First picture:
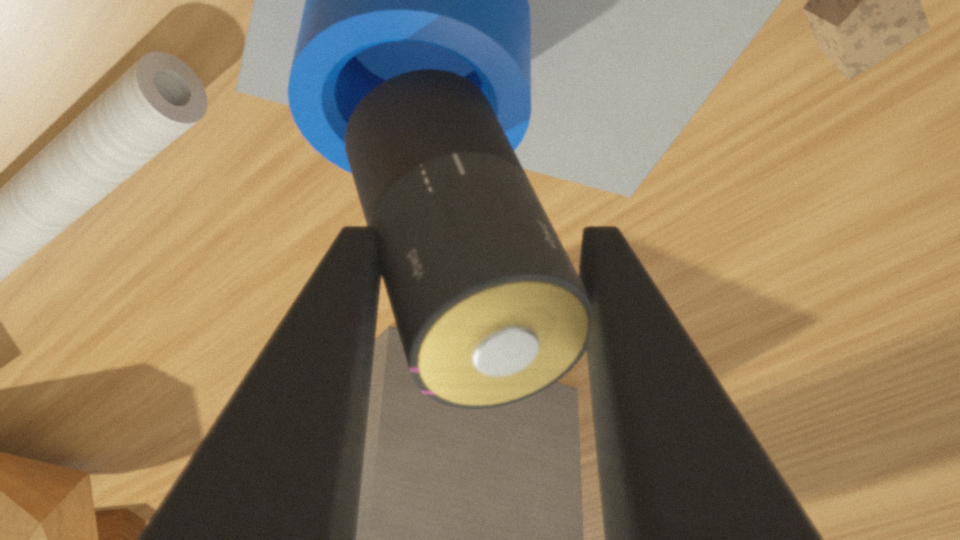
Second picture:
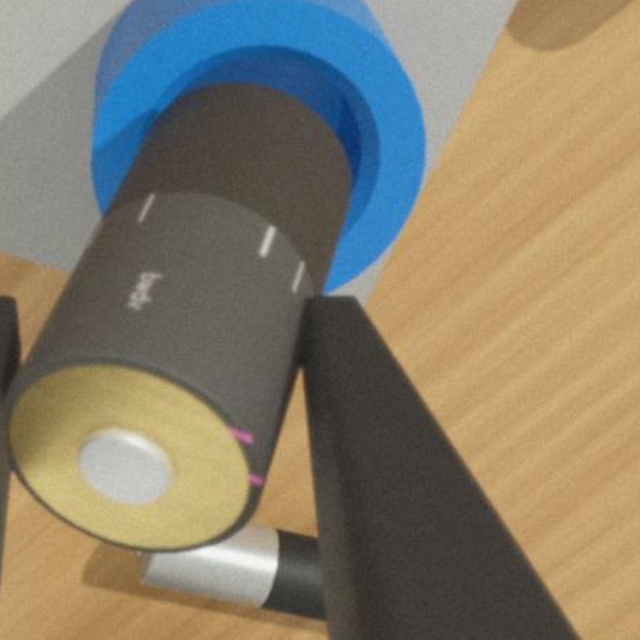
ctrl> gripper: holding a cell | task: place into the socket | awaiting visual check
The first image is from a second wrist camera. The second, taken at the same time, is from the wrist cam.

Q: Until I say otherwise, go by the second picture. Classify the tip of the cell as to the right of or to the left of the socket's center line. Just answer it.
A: Left
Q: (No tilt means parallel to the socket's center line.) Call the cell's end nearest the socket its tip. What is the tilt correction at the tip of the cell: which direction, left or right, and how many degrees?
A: Left, 19°
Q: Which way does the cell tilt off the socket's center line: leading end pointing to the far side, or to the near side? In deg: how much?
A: Near side, 6°
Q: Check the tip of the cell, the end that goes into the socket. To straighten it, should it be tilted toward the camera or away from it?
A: Away from it
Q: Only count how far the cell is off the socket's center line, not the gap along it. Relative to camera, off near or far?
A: Near
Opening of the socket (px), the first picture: [410, 108]
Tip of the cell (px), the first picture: [420, 135]
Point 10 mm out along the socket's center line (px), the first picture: [405, 151]
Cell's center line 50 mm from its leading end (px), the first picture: [504, 347]
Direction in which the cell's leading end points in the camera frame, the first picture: [-0.27, -0.67, 0.69]
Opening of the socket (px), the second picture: [258, 164]
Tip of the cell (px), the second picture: [246, 176]
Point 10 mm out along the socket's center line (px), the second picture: [266, 197]
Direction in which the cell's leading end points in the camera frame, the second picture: [0.27, -0.64, 0.72]
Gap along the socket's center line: 6 mm
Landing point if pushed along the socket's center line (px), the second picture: [242, 158]
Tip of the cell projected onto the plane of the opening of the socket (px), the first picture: [422, 112]
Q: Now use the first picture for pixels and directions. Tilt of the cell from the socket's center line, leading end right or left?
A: Left
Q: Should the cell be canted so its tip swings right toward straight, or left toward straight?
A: Right
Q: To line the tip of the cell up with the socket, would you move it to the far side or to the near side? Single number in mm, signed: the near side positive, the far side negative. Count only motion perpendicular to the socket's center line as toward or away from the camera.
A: 1
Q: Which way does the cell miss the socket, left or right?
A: right
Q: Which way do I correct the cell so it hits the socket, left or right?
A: left
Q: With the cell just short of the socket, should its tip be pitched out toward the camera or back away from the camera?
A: Out toward the camera
